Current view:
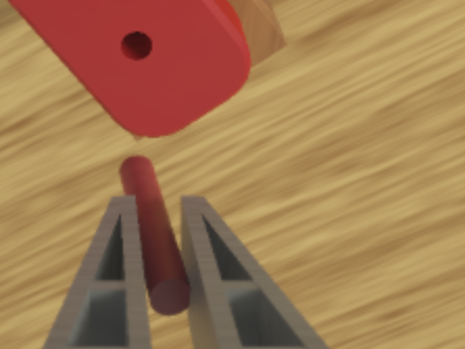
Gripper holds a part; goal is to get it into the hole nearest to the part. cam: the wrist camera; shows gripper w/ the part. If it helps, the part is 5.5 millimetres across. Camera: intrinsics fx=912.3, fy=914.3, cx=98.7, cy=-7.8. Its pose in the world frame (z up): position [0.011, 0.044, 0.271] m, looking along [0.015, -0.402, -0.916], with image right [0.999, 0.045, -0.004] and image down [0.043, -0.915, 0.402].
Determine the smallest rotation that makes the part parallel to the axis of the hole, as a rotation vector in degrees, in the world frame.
[5, -6, 0]

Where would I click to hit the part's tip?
[136, 170]

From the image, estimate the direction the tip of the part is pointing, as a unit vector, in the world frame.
[-0.10, -0.09, -0.99]

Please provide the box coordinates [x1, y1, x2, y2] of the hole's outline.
[120, 31, 152, 60]

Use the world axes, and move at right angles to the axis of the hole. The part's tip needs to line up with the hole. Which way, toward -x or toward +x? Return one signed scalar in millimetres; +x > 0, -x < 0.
1

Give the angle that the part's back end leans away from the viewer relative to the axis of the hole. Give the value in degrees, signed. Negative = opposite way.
-4

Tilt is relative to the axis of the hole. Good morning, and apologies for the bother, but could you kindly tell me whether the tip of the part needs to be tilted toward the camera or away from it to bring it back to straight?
Toward

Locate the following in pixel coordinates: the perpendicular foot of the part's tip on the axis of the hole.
[143, 140]

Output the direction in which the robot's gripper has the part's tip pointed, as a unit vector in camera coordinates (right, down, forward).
[-0.10, -0.32, 0.94]

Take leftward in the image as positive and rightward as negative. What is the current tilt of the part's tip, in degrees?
6°

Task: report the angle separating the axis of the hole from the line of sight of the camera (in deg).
27°

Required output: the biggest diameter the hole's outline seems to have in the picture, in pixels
32 px

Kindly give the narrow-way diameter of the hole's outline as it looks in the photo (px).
28 px

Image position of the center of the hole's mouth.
[136, 46]

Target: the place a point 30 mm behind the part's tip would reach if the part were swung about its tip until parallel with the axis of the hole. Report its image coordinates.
[144, 308]

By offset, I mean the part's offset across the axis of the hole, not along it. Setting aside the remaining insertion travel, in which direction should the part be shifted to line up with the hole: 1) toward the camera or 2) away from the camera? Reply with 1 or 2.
1

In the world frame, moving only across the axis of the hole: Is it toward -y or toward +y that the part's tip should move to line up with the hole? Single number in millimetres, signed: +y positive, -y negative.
6

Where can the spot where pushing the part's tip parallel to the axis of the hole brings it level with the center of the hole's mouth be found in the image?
[130, 72]

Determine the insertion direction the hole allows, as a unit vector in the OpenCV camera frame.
[0.00, -0.40, 0.92]
